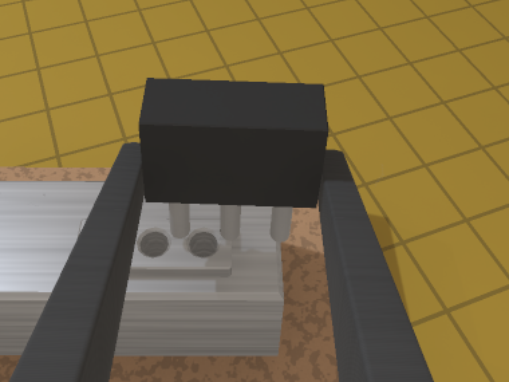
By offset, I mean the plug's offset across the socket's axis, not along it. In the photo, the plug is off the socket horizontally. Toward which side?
The right side
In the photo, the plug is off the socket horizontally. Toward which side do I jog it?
The left side
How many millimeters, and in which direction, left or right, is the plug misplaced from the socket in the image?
18.4 mm, right
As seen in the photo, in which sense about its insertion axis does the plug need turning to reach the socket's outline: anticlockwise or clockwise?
anticlockwise
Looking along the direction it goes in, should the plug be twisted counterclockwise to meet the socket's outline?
Yes.
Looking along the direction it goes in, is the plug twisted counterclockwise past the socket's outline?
No.
